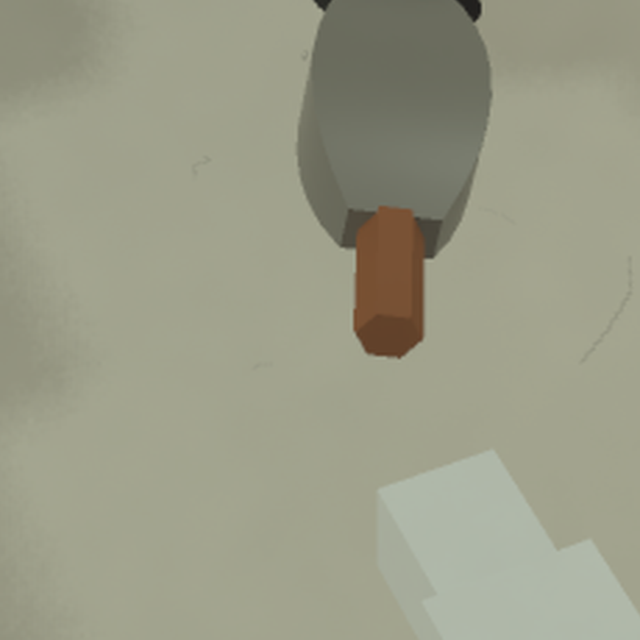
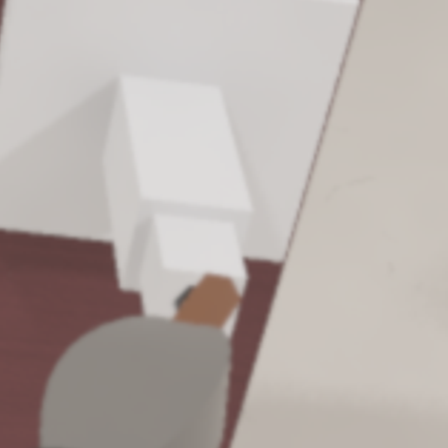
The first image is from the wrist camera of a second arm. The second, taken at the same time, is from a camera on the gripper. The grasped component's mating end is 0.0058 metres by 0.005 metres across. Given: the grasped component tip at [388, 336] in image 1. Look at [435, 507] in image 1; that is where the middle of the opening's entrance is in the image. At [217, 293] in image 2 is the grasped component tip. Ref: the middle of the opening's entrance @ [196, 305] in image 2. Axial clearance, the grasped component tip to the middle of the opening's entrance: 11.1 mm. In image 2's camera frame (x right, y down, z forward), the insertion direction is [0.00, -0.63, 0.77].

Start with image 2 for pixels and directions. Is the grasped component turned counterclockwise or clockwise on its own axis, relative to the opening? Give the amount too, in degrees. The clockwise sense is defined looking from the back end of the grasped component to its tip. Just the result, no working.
Counterclockwise, 9 degrees
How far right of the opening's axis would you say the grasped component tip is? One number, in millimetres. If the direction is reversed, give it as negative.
2.6
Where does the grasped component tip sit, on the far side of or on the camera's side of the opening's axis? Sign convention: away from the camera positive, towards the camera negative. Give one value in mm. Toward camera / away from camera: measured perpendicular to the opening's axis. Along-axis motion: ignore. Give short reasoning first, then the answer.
Image 2: tip at [217, 293], opening at [196, 305]
Image 1: tip at [388, 336], opening at [435, 507]
Let g be the gap along the axis, d the offset away from image 2's camera, and s the offset to the right in image 2
s ≈ 2.6 mm
In image 2 it looks -0.9 mm out along the axis: 0.55 g + 0.83 d - 0.01 s = -0.9
In image 1 it looks 13.6 mm out along the axis: 0.81 g - 0.43 d + 0.4 s = 13.6
Solving: g = 11.1 mm, d = -8.4 mm
=> -8.4
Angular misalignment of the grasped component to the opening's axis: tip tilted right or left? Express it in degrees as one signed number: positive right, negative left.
22
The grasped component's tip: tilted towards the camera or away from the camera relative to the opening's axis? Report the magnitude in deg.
Away, 11 degrees
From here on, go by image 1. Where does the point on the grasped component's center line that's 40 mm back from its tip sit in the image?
[396, 20]
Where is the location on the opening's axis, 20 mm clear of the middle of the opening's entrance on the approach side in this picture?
[337, 342]
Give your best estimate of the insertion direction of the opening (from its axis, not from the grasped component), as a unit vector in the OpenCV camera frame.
[0.46, 0.58, -0.67]
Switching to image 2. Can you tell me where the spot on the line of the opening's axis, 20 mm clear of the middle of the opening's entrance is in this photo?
[216, 403]
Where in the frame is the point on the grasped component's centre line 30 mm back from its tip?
[128, 423]
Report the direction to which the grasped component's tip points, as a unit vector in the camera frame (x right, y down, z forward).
[0.41, -0.52, 0.75]
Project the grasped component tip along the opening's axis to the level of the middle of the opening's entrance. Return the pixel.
[206, 242]
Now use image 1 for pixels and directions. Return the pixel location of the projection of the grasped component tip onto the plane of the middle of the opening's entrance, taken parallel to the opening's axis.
[445, 430]
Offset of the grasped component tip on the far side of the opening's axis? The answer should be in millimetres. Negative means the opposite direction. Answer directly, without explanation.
-7.8
